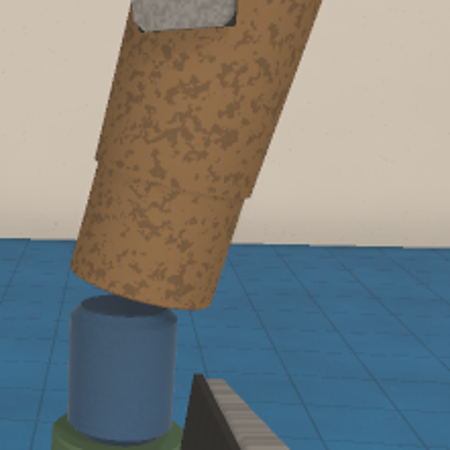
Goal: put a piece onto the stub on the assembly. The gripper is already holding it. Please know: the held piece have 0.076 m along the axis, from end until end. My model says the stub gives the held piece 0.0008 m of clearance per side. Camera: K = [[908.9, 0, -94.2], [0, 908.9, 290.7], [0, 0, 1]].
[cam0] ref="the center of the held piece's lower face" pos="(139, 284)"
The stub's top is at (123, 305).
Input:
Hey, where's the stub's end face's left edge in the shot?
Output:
(81, 303)

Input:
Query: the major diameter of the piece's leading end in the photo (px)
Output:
145

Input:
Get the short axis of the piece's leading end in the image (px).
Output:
32

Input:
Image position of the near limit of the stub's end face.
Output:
(122, 317)

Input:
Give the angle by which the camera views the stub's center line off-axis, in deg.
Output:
74

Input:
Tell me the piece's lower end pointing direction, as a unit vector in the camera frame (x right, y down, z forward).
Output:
[-0.20, 0.94, 0.29]

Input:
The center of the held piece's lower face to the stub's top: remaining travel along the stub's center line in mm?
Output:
3 mm

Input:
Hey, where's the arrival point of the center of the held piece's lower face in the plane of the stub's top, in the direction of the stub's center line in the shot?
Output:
(138, 300)

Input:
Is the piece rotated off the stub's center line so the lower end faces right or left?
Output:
left

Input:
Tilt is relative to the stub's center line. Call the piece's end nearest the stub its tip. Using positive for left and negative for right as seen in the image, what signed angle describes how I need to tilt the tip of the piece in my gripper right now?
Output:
-13°

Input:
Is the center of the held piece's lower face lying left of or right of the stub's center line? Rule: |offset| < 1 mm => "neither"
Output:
right

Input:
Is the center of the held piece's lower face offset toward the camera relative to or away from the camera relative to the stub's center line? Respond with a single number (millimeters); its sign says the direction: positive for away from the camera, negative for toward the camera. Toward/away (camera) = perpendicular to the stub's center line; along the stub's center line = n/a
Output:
4

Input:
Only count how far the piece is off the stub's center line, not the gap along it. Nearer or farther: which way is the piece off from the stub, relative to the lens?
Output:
Farther
